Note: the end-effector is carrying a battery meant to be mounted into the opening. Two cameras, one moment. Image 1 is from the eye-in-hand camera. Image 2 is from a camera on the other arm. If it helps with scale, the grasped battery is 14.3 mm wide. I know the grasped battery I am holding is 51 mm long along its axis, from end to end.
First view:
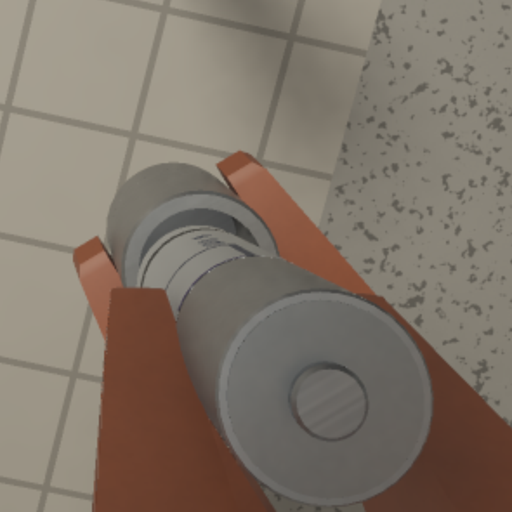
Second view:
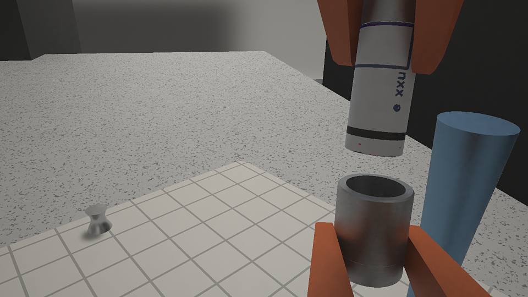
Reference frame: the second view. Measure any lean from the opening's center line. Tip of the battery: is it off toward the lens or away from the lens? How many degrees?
Toward the lens, 6°
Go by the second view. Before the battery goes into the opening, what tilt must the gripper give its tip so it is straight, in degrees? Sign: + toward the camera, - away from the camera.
-6°
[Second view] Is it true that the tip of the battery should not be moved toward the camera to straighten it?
Yes
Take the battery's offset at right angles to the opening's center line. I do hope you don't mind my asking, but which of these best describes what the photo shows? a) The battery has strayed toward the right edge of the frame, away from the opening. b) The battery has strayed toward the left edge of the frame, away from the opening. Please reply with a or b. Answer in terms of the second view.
b
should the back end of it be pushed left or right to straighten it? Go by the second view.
left
